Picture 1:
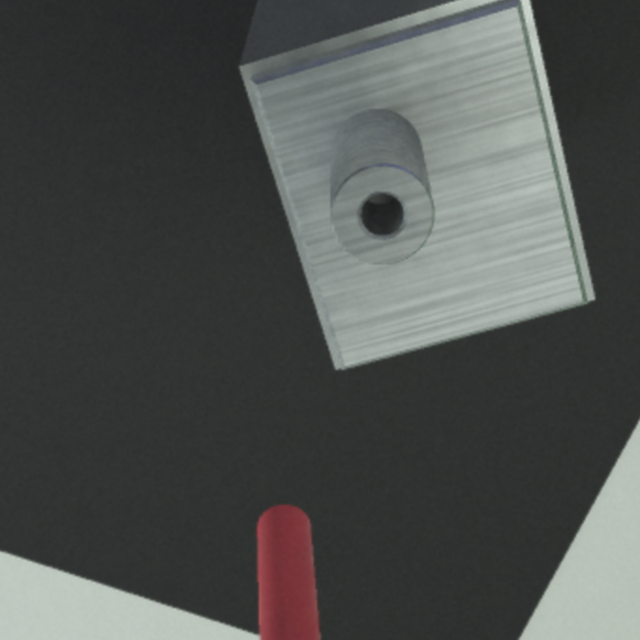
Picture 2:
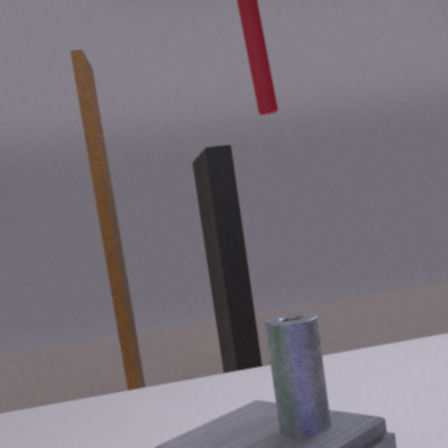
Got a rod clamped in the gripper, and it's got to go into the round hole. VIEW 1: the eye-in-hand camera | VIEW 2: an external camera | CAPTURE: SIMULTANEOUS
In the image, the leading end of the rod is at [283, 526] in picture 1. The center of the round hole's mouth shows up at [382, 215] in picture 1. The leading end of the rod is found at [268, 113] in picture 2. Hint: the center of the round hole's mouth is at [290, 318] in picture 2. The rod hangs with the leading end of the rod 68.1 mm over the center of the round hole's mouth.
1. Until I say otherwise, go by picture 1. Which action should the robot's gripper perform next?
Swing the rod's back end 3° to the left, pivoting on its leading end. Shift the rod 1.45 cm to the right and 1.97 cm toward the viewer. Then guide it straight in.
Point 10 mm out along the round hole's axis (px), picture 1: [384, 235]
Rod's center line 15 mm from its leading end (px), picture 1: [287, 589]
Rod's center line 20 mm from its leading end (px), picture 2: [257, 54]
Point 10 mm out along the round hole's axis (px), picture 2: [286, 288]
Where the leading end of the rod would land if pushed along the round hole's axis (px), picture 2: [294, 305]
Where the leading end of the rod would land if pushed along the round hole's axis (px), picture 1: [296, 328]
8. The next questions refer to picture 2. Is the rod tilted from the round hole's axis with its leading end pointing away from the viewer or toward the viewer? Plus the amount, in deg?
Away, 1°
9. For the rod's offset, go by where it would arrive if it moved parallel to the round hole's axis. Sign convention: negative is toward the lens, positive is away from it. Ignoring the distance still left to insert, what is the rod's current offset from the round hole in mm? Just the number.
24.4
